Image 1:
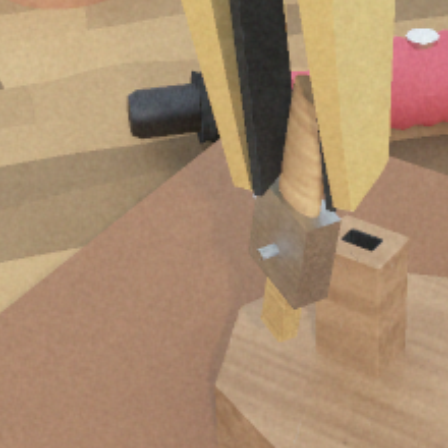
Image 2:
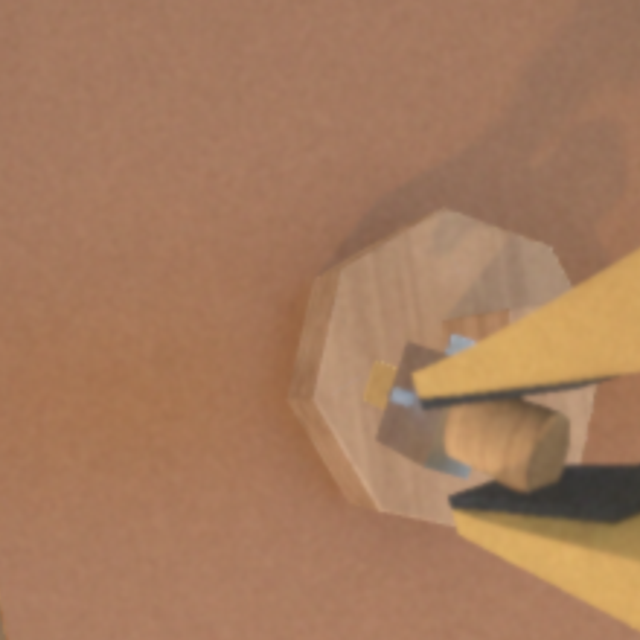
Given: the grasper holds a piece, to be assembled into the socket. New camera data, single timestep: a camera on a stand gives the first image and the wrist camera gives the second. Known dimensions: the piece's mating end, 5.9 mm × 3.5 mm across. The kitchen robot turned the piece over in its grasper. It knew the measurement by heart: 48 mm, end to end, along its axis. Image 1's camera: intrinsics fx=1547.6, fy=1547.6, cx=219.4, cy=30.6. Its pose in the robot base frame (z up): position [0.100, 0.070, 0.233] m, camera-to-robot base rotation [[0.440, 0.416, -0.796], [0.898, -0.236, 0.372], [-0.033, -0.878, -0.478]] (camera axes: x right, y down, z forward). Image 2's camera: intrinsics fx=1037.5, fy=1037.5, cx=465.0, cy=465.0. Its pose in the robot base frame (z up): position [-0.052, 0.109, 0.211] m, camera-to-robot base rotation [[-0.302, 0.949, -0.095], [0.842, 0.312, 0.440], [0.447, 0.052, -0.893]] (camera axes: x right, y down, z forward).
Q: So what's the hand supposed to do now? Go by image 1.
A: Tilt the piece's back end 7° to the left and 7° away from the viewer, pivoting on its tip. Turn it 24° anticlockwise, as seen from its back end. Move the piece 14 mm to the right and 25 mm away from the viewer. Then slide it straight in.
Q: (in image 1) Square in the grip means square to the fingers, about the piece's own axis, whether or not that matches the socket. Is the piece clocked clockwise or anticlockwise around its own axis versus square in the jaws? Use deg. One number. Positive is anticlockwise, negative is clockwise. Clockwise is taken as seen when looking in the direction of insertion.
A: -32
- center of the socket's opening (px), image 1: (362, 239)
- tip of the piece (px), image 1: (278, 327)
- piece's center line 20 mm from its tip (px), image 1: (293, 236)
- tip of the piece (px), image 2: (378, 383)
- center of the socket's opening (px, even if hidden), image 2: (544, 346)
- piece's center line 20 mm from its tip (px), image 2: (436, 407)
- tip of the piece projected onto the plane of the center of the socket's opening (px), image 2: (376, 383)
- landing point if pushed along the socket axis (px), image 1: (278, 332)
